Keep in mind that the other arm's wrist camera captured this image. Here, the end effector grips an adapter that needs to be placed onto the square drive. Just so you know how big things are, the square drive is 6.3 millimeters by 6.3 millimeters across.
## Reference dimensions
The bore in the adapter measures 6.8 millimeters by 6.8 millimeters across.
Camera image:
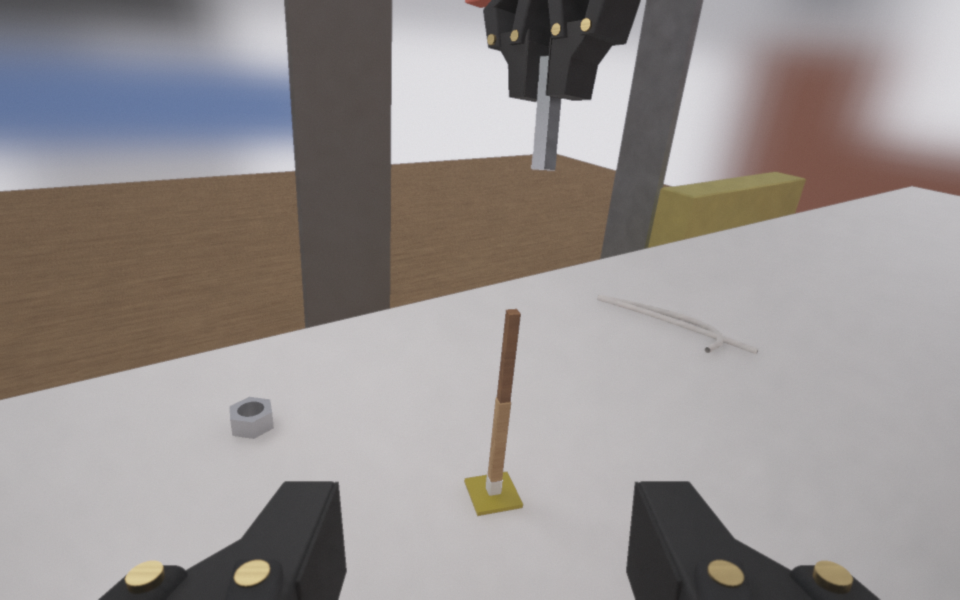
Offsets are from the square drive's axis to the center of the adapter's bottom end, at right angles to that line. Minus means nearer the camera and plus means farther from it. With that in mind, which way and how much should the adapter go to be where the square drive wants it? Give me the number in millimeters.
-12.9 mm
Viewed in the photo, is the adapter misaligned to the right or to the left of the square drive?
Right
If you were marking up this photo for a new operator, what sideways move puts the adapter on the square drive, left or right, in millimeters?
Left, 6.4 mm
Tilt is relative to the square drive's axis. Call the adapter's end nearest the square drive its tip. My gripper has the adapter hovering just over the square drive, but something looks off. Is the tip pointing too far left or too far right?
Too far right.
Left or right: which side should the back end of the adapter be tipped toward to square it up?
Right
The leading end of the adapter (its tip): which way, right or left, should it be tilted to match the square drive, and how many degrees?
Left, 2°
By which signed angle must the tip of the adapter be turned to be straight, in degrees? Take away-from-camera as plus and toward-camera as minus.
+11°
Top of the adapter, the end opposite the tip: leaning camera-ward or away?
Away
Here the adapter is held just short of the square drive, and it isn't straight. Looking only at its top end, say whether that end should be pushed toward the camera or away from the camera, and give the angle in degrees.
Toward the camera, 11°
